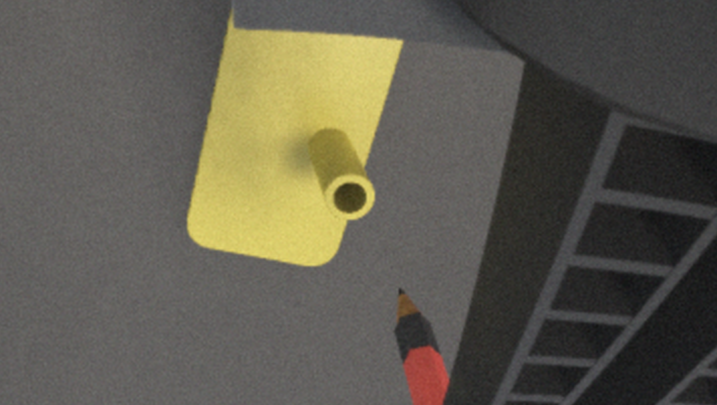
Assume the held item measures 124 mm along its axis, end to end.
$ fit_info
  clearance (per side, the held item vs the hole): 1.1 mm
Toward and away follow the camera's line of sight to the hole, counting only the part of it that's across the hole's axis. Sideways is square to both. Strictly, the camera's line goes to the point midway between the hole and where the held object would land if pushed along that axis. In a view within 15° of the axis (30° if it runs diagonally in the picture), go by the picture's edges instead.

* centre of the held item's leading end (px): [400, 289]
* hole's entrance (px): [349, 197]
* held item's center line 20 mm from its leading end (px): [413, 330]
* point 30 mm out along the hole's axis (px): [364, 235]
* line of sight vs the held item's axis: 36°
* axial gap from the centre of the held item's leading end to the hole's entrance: 70.2 mm
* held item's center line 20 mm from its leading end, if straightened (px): [415, 328]
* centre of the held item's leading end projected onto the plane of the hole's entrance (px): [359, 188]
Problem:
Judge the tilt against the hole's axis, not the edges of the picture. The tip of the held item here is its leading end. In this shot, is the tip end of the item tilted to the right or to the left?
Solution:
It's tilted to the right.
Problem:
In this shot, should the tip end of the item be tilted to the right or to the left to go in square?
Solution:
It should be tilted to the left.
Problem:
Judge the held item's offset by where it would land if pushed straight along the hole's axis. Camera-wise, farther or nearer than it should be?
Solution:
Nearer
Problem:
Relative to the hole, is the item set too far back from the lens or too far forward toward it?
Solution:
Too far forward toward the lens, 2.0 mm.
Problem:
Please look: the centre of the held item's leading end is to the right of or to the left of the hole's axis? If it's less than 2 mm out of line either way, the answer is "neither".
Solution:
right
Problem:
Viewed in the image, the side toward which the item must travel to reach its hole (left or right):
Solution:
Left
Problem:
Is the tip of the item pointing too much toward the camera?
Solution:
Yes
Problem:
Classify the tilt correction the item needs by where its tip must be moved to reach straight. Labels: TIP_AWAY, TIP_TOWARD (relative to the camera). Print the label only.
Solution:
TIP_AWAY
